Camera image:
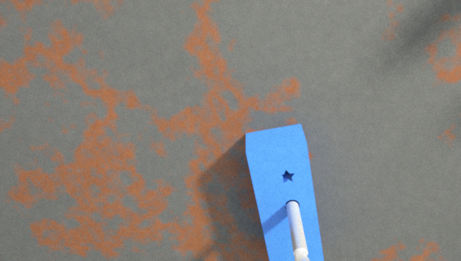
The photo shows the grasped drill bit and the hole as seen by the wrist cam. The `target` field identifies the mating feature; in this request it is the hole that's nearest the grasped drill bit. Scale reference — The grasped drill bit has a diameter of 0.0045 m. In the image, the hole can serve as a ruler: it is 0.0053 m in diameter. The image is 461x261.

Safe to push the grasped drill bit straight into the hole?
Yes. It's lined up and straight, so guide it straight in.
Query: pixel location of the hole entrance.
(292, 205)
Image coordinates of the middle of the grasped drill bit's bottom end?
(292, 205)
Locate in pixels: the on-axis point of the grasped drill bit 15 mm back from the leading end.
(297, 232)
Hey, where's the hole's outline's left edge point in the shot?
(285, 206)
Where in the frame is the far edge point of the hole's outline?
(293, 211)
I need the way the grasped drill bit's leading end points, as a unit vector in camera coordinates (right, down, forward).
[0.03, -0.42, 0.90]
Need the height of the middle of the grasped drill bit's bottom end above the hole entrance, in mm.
0.2
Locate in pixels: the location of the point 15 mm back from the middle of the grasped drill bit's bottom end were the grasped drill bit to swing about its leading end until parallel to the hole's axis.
(297, 232)
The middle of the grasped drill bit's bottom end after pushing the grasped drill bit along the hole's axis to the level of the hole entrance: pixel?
(292, 205)
